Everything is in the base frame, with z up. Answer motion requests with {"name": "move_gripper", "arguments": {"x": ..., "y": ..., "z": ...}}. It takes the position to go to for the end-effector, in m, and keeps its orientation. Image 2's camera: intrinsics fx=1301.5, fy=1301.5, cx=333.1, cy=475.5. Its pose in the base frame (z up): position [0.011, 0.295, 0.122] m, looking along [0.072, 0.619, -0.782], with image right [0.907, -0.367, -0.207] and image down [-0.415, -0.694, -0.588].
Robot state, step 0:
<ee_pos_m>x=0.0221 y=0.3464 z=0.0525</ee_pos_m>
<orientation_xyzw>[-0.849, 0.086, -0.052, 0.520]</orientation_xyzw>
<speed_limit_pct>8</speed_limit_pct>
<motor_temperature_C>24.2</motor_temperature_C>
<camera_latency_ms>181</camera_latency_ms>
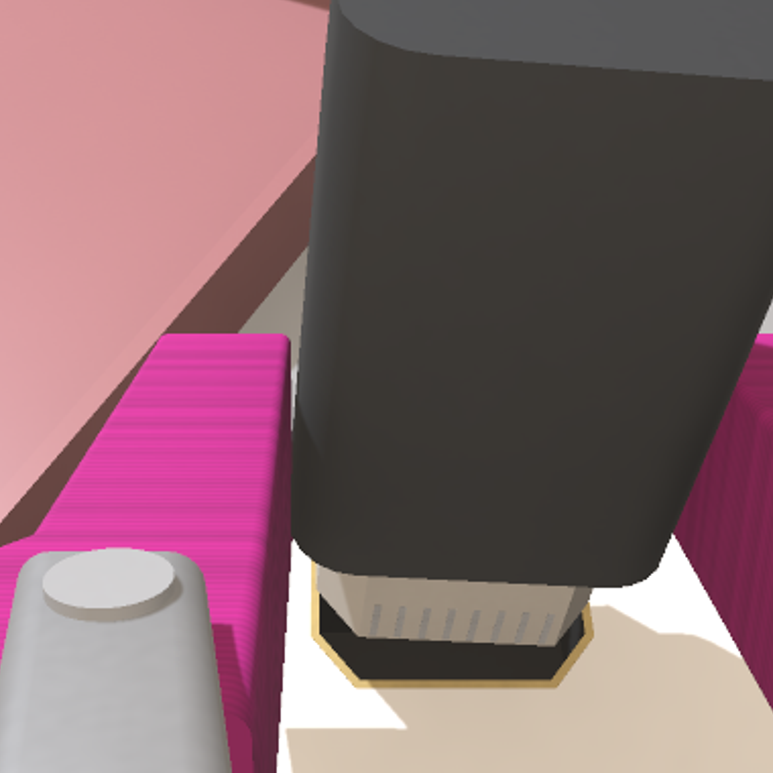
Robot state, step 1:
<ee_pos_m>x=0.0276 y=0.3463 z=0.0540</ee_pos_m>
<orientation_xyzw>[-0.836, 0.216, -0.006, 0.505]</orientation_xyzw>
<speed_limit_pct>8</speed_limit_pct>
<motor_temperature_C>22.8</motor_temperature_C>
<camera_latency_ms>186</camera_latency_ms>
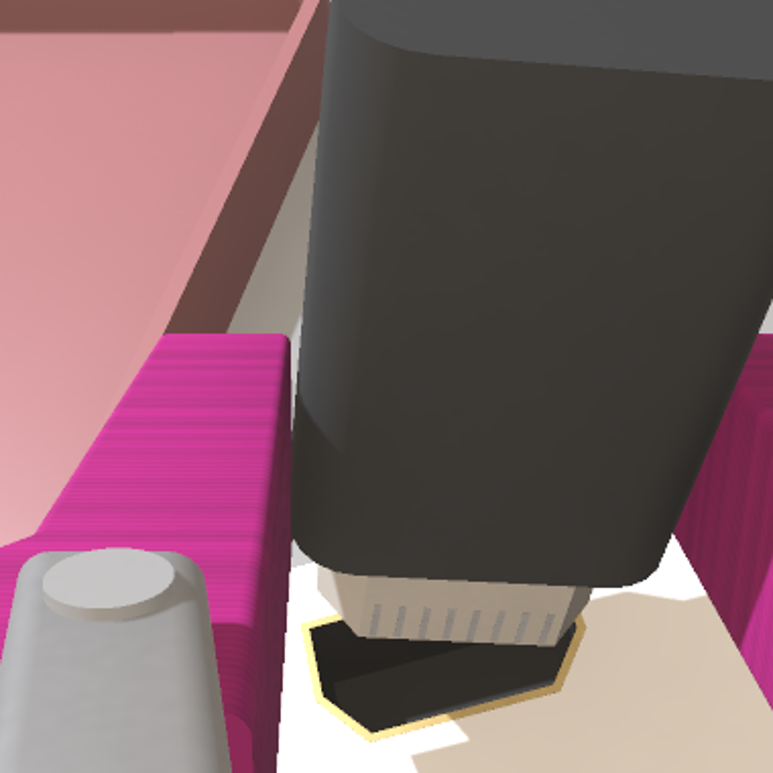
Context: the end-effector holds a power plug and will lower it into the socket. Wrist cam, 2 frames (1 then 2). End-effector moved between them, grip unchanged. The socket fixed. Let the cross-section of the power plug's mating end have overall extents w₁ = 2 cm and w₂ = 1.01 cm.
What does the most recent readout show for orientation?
[-0.836, 0.216, -0.006, 0.505]
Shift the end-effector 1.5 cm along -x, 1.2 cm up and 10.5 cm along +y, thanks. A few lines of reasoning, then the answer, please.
Now at x=0.0276 y=0.3463 z=0.0540
Move by x=-0.0150 y=0.1050 z=0.0120
x: 0.0276 - 0.0150 = 0.0126
y: 0.3463 + 0.1050 = 0.4513
z: 0.0540 + 0.0120 = 0.0660
Answer: {"name": "move_gripper", "arguments": {"x": 0.0126, "y": 0.4513, "z": 0.0660}}
